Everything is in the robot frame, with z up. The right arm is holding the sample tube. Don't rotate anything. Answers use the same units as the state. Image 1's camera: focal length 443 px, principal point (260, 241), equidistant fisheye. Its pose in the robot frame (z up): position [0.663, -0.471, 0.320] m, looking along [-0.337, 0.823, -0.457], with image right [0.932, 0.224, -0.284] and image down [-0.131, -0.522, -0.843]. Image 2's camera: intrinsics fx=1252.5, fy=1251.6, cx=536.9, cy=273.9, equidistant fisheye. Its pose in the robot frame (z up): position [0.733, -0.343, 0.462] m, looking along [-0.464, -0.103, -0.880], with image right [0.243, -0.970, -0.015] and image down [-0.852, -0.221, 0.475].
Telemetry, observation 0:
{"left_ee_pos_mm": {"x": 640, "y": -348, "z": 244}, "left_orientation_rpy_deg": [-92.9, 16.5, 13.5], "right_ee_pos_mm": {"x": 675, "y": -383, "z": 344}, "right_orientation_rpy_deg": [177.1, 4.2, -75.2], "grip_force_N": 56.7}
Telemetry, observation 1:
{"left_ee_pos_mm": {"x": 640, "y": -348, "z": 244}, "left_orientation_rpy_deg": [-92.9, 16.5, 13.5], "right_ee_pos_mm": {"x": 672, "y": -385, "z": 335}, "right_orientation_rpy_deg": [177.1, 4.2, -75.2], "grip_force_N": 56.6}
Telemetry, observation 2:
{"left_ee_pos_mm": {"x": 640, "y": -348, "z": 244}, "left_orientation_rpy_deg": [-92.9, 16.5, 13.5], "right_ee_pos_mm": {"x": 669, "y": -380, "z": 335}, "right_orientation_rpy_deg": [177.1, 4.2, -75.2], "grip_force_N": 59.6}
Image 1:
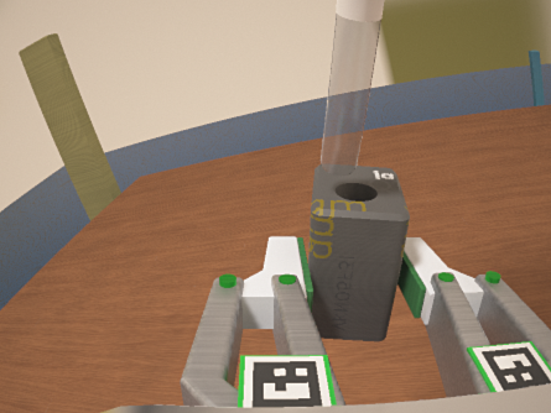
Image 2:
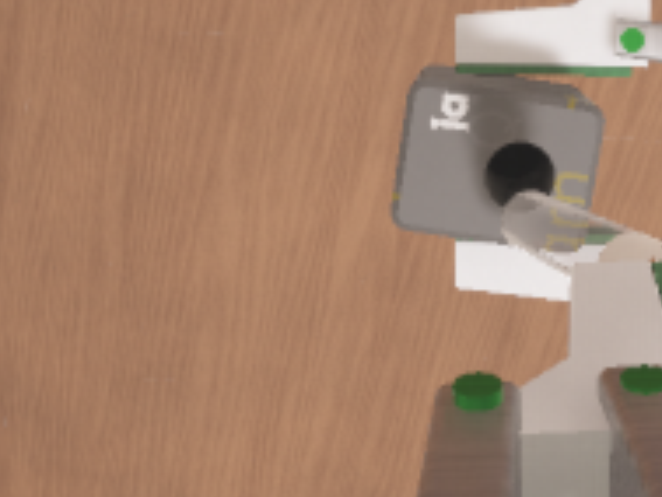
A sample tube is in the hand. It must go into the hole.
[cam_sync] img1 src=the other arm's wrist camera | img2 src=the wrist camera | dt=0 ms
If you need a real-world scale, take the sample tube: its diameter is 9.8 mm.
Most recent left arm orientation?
[-92.9, 16.5, 13.5]

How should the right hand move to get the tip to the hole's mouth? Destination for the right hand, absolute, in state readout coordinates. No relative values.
{"x": 672, "y": -378, "z": 326}
